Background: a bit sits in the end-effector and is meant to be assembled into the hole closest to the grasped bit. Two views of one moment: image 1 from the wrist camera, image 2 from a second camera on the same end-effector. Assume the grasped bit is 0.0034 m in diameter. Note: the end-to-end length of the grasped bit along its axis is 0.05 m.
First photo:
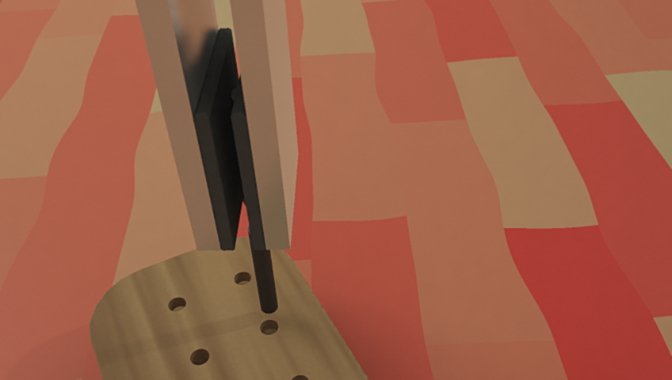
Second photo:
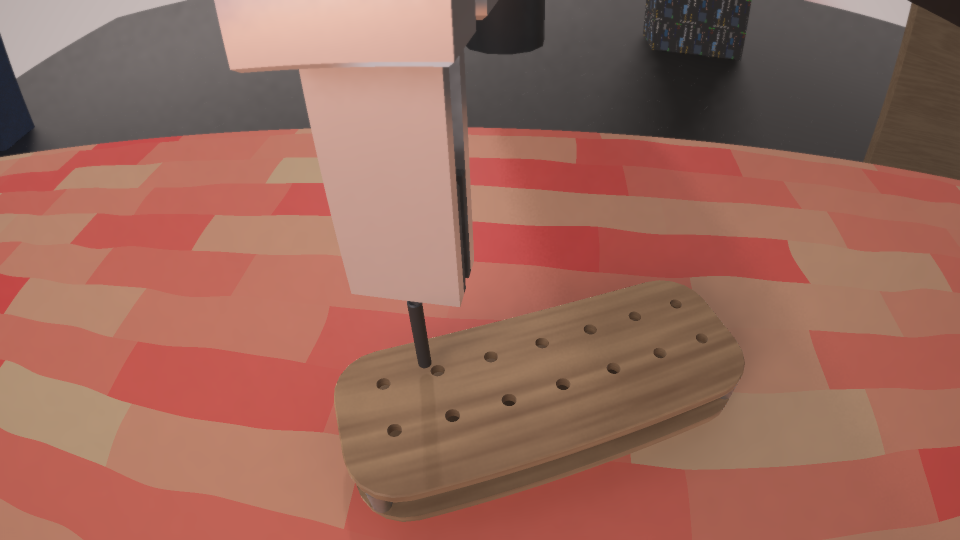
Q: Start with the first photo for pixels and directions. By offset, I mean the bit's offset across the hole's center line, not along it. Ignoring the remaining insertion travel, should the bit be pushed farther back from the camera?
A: No.
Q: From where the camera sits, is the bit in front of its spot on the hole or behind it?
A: behind
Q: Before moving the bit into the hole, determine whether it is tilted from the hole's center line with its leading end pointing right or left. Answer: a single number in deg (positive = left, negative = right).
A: 0
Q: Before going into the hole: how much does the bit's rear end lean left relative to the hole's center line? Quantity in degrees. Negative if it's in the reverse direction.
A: 0
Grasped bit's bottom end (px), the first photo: [269, 307]
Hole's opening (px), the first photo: [269, 327]
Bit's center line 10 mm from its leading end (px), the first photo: [264, 274]
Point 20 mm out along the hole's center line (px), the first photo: [258, 258]
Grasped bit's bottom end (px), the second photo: [425, 363]
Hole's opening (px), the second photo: [437, 370]
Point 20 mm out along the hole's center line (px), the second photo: [429, 317]
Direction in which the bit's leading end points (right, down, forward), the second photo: [0.03, 0.74, 0.67]
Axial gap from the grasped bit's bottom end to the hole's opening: 2.1 mm
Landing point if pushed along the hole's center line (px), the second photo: [425, 368]
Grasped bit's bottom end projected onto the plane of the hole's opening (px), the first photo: [270, 314]
